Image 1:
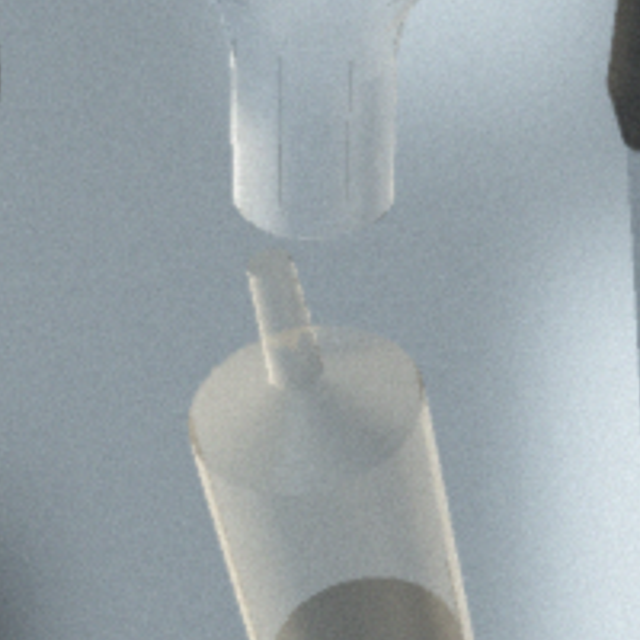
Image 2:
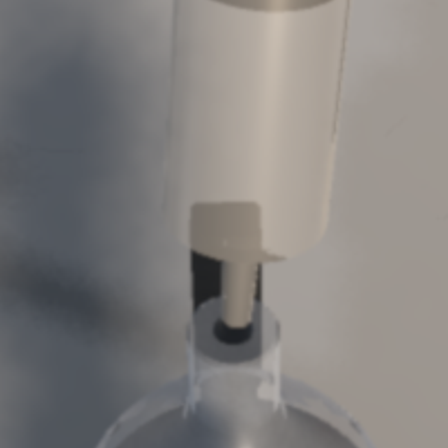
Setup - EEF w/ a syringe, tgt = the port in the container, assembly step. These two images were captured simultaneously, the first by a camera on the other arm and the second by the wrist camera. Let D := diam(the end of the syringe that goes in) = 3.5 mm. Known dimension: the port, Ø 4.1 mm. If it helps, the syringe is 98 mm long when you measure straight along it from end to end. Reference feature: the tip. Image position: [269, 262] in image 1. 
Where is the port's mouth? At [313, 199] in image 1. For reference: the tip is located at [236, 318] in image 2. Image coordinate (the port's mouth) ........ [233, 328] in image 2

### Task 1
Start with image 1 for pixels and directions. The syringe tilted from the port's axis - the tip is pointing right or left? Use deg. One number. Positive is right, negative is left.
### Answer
-10.4
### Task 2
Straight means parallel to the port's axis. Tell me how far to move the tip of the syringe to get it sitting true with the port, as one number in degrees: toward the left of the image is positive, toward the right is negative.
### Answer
-10.4°
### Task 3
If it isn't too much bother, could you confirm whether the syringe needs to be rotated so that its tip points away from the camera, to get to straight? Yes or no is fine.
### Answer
Yes
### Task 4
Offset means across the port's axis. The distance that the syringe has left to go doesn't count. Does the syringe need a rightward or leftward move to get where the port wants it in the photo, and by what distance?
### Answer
Rightward, 2.6 mm
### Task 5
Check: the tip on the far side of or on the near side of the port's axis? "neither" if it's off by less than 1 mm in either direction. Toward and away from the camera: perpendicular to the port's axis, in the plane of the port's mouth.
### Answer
neither
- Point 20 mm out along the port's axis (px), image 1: [311, 458]
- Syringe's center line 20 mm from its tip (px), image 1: [325, 489]
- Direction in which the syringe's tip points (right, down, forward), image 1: [-0.20, -0.74, -0.64]
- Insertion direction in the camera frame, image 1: [-0.02, -0.81, -0.59]
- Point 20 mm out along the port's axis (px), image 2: [230, 183]
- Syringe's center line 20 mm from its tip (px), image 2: [250, 141]
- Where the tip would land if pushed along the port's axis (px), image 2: [236, 349]
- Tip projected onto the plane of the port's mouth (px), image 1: [269, 197]
